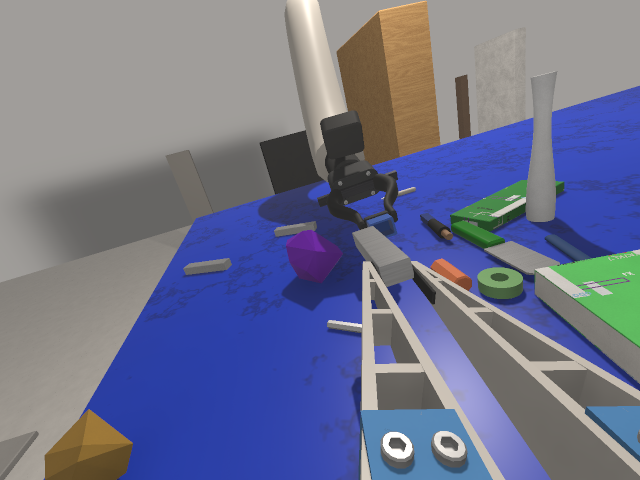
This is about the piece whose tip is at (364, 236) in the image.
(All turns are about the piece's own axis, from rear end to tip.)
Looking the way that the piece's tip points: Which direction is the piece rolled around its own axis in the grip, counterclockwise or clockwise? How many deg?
counterclockwise, 17°
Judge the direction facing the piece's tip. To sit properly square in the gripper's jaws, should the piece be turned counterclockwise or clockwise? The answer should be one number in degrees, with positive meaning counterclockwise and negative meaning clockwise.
17
